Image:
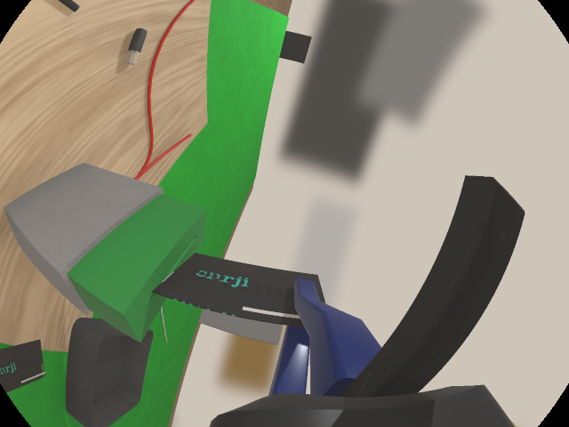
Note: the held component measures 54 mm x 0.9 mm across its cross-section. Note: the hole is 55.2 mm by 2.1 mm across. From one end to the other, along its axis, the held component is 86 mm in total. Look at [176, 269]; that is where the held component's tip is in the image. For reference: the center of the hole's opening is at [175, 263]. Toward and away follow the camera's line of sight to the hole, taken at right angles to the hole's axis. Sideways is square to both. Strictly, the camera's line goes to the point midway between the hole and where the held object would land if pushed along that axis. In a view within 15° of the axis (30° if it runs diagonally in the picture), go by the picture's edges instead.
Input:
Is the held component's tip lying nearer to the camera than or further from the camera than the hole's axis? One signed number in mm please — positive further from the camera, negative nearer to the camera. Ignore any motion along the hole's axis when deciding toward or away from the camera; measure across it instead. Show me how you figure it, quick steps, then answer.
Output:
Tip at [176, 269], hole at [175, 263]
Gap along the axis ≈ 0.6 mm
Pushed straight in, it lands at [176, 268]
Its miss has a component of 1.7 px further from the camera
Scale that way ≈ 0.62 px/mm
Offset = 1.7 / 0.62 = 2.7 mm
Answer: 2.7
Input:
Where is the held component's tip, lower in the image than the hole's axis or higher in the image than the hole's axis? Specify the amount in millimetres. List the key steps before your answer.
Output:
Tip at [176, 269], hole at [175, 263]
Gap along the axis ≈ 0.6 mm
Pushed straight in, it lands at [176, 268]
Its miss has a component of 4.5 px toward the bottom of the picture
Scale that way ≈ 1.68 px/mm
Offset = 4.5 / 1.68 = 2.7 mm
Answer: 2.7 mm lower
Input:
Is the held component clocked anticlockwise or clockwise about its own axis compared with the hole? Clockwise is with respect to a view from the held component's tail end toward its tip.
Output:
clockwise
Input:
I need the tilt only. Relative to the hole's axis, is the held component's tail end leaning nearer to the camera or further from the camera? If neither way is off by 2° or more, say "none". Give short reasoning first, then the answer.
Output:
If it were straight, the held component would be seen about 69° from end-on
It's seen about 64° from end-on
Its tail end leans 69 - 64 = 5° nearer to the camera, so its tip points further from the camera
Answer: nearer
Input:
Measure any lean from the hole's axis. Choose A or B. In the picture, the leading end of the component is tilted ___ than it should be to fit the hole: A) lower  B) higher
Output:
A
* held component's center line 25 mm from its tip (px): [215, 279]
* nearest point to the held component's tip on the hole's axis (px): [176, 264]
